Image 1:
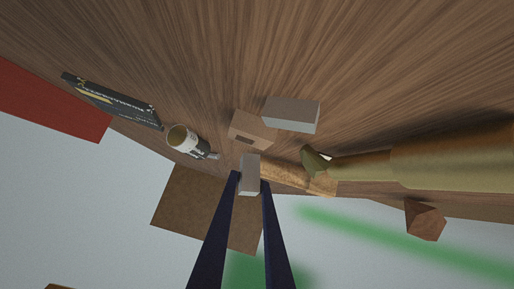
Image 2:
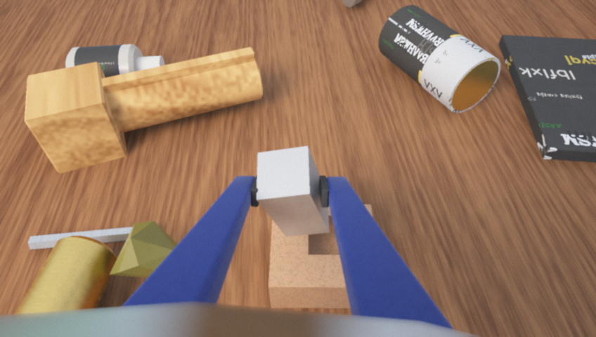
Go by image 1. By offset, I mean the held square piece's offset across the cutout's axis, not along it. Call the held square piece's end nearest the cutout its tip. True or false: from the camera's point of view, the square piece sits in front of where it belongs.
False
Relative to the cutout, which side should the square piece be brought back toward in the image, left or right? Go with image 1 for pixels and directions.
Left
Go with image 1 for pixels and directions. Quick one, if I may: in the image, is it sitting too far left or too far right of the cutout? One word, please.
right
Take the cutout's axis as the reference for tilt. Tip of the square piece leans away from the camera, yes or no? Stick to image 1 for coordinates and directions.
Yes
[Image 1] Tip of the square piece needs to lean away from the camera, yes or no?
No
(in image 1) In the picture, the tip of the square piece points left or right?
left
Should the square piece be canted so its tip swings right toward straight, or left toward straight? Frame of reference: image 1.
Right
